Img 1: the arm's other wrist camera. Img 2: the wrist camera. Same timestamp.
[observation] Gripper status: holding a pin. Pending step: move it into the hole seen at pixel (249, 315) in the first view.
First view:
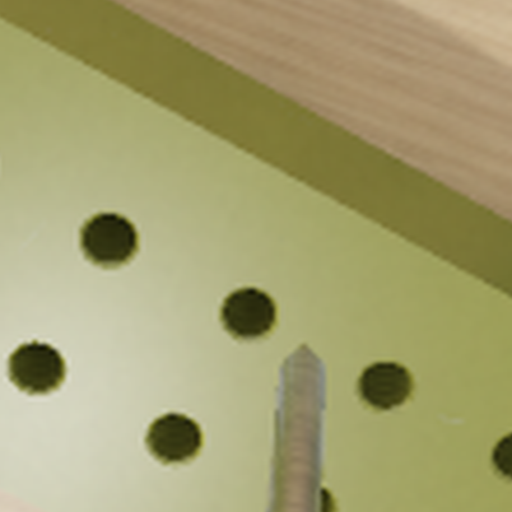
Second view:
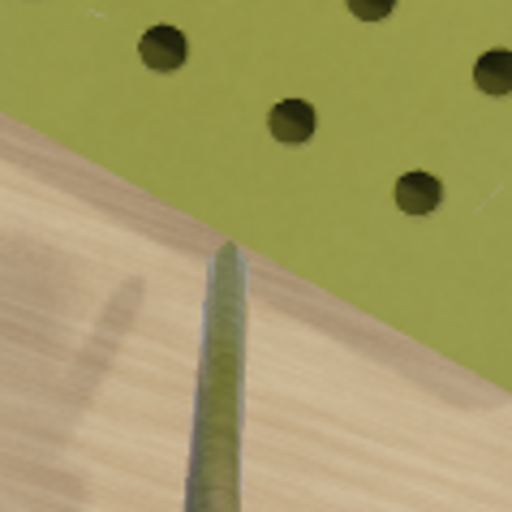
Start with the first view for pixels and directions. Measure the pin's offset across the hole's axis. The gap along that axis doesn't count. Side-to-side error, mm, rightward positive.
5.5 mm
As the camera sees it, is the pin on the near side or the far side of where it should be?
the near side
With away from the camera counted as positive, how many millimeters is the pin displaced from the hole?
-6.1 mm
